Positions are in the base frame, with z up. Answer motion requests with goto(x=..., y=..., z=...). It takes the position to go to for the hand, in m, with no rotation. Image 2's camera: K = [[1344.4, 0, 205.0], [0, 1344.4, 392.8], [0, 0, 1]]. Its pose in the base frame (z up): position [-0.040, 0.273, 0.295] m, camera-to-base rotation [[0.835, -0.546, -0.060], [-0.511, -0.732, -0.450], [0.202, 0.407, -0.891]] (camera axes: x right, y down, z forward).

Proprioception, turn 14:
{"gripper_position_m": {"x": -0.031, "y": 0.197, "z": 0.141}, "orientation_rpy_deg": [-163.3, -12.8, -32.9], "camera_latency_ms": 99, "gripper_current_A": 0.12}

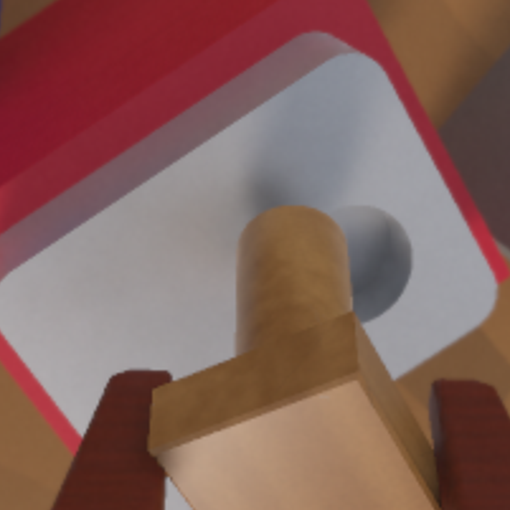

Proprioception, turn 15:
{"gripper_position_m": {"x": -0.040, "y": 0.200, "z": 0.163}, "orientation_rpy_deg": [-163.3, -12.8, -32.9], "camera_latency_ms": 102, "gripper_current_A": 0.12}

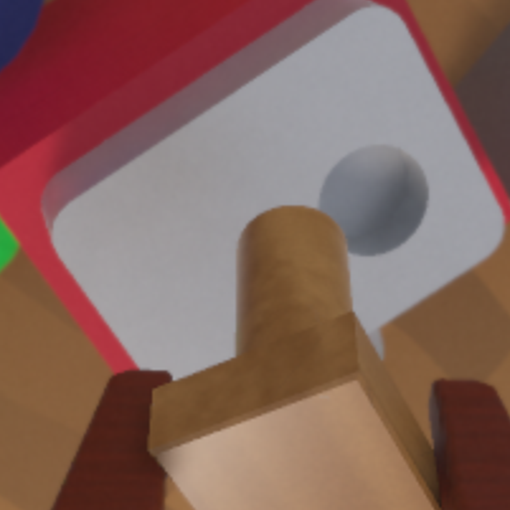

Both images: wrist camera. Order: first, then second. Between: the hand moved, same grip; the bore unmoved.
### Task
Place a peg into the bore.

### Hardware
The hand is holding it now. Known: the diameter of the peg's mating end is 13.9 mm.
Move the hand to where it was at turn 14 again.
goto(x=-0.031, y=0.197, z=0.141)
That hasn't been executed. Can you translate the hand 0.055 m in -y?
goto(x=-0.040, y=0.145, z=0.163)
